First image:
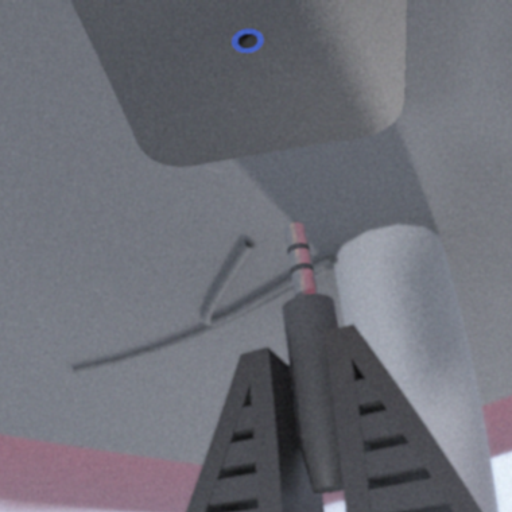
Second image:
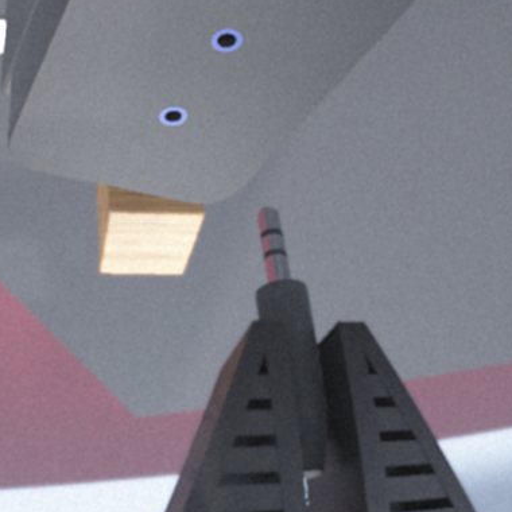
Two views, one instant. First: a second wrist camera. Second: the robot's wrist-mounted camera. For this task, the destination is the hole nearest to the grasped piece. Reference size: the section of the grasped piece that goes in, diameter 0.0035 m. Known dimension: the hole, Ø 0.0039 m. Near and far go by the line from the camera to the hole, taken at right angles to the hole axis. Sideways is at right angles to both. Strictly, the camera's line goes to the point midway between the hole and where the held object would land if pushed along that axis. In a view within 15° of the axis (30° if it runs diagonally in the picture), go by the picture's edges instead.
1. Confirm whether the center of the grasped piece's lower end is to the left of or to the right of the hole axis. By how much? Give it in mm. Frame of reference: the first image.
0.9 mm right
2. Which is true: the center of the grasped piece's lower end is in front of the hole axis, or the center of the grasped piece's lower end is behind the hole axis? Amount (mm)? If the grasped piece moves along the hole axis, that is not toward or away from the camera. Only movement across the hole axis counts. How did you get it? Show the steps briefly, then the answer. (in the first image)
The first image: tip at (294, 226), hole at (247, 40)
The second image: tip at (267, 211), hole at (226, 40)
Let g be the gap along the axis, d the offset away from the first image's camera, and s the offset to the right in the first image
s ≈ 0.9 mm
In the first image it looks 29.1 mm out along the axis: 0.66 g + 0.75 d = 29.1
In the second image it looks 26.8 mm out along the axis: 0.67 g - 0.58 d - 0.45 s = 26.8
Solving: g = 42.1 mm, d = 1.7 mm
Answer: 1.7 mm behind
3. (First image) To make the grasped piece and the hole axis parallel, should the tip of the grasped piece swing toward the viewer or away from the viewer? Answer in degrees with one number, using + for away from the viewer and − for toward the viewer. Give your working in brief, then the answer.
If it were straight, the grasped piece would be seen about 57° from end-on
It's seen about 57° from end-on
Its tail end leans 57 - 57 = 0°
Answer: 0
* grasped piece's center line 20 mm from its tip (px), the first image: (314, 344)
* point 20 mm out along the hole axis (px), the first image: (265, 115)
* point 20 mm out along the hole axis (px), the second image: (244, 115)
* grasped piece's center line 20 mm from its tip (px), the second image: (287, 329)
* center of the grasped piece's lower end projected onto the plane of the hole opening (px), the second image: (227, 32)
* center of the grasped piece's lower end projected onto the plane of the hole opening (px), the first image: (254, 47)
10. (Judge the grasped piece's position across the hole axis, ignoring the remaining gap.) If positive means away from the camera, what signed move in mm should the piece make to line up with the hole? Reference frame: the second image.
+2.1 mm
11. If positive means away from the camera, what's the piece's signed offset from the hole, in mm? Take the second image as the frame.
-2.1 mm
